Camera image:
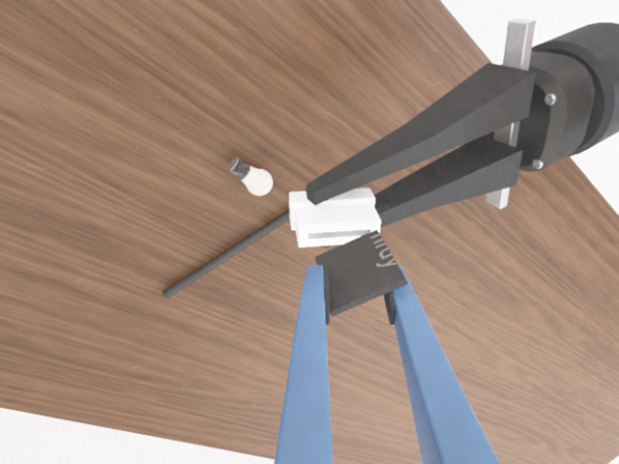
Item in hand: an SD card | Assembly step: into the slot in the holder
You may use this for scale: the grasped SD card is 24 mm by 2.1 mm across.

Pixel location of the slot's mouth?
x=339, y=234

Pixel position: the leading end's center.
x=346, y=244

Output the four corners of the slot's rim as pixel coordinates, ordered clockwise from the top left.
x=307, y=233, x=371, y=229, x=370, y=235, x=307, y=239

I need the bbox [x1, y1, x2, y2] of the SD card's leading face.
[314, 228, 378, 260]

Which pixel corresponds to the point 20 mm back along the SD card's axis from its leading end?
x=359, y=275

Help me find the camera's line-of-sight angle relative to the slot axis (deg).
34°

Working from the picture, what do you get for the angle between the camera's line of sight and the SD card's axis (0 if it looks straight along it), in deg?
31°

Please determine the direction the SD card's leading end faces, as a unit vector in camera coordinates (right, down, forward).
[-0.12, -0.45, 0.88]

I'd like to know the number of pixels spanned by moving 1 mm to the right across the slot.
2.6

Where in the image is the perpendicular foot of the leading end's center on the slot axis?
x=346, y=255

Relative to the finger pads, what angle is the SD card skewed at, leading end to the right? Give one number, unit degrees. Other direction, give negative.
-7

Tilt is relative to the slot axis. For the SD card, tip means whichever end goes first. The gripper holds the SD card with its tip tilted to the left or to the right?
The tip is tilted to the left.

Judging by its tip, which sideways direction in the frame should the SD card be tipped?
Right

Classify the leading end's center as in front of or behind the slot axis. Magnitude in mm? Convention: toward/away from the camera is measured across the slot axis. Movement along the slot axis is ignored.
In front, 4.5 mm

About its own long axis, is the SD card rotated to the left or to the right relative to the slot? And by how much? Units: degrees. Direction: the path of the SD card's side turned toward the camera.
Left, 23°

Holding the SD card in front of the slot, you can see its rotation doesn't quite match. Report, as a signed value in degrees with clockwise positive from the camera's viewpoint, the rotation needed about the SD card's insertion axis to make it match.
+23 degrees

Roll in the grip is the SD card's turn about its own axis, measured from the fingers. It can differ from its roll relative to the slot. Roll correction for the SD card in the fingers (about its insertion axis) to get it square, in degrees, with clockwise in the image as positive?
24°

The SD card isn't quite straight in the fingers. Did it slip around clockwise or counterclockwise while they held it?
It slipped around counterclockwise, 24 degrees.

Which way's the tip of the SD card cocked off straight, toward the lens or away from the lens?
Away

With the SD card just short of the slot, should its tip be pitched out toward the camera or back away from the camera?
Out toward the camera
